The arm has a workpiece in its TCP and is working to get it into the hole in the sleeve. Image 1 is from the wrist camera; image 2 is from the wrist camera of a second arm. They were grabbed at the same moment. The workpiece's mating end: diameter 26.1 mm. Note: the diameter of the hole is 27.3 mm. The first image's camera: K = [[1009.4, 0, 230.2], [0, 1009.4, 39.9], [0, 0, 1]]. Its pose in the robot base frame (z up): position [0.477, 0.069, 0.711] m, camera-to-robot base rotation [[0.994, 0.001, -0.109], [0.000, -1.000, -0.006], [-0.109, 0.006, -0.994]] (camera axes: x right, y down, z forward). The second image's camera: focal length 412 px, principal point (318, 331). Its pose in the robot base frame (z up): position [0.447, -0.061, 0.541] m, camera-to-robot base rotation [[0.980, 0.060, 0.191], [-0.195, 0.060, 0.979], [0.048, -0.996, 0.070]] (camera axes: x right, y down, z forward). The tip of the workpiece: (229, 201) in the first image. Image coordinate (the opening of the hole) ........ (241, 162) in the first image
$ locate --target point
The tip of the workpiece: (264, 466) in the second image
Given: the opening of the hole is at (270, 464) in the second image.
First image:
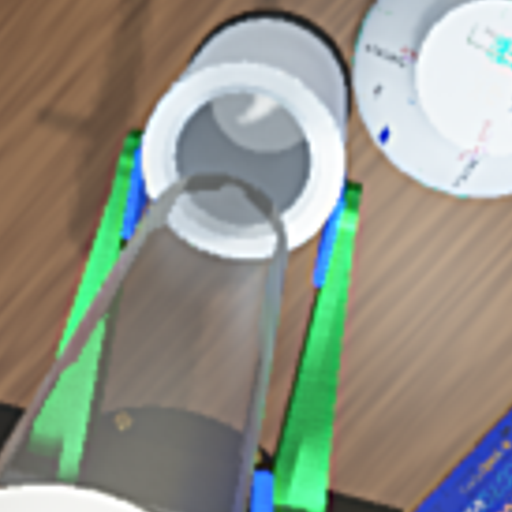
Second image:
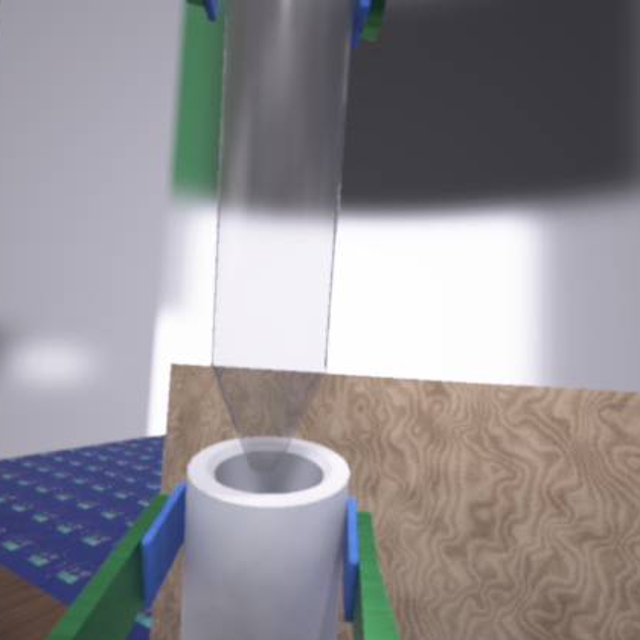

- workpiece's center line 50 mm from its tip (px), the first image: (188, 313)
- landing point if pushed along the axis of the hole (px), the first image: (231, 197)
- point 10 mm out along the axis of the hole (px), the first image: (235, 178)
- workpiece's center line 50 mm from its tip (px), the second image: (276, 248)

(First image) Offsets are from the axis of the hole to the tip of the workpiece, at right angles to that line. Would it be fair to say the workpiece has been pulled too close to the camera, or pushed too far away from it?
pushed
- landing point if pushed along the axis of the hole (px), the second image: (263, 476)
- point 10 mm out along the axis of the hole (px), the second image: (272, 425)

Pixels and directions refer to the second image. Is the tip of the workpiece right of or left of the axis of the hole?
left

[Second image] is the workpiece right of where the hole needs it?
no
